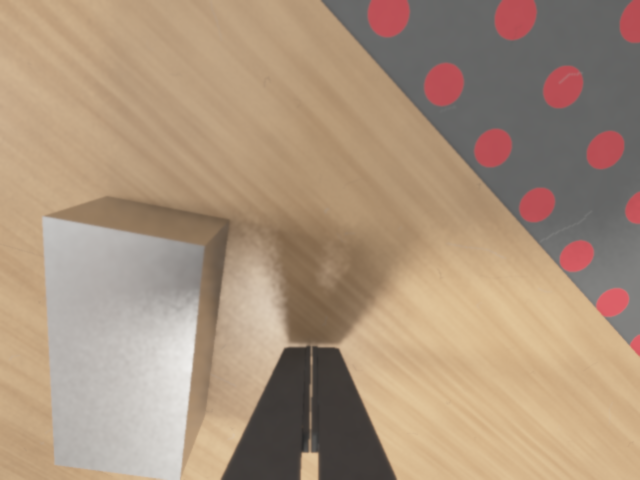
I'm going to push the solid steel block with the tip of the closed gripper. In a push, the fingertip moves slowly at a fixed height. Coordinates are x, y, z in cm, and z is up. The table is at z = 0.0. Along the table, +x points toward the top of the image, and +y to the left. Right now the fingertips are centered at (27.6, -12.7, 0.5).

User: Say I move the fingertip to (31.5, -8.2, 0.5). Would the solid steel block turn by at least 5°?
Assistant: Yes.

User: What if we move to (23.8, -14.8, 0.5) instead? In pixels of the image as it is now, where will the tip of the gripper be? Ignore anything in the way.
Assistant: (373, 444)

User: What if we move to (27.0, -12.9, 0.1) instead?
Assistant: (318, 361)
